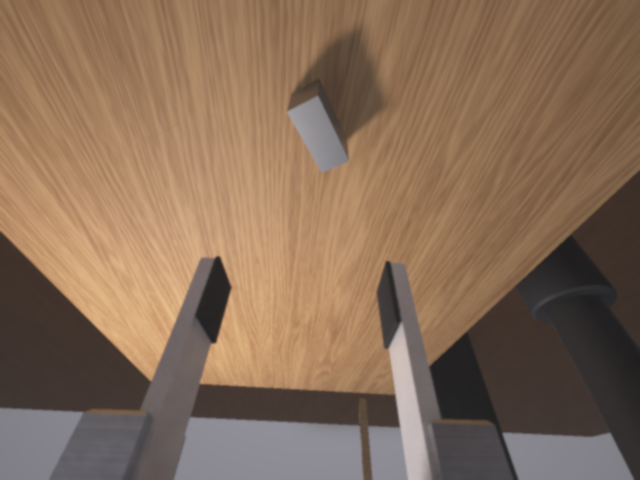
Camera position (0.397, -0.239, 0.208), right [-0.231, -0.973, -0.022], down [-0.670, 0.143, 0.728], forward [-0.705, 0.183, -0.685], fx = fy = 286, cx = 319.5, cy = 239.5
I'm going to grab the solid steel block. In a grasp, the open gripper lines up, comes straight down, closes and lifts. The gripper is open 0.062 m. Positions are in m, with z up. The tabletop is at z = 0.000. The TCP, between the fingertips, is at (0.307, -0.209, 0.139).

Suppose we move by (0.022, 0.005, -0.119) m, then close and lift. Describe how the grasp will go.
It's held firmly, and lifts cleanly.

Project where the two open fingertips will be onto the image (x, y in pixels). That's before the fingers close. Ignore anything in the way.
(249, 103) and (346, 106)

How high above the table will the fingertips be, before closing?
0.021 m

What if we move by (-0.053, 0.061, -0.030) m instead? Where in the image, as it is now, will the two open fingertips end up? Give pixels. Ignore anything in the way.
(189, 294) and (286, 297)

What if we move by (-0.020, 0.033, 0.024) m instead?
(163, 356) and (311, 361)

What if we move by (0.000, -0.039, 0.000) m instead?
(321, 259) and (484, 264)

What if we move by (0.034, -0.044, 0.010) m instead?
(308, 207) and (537, 214)
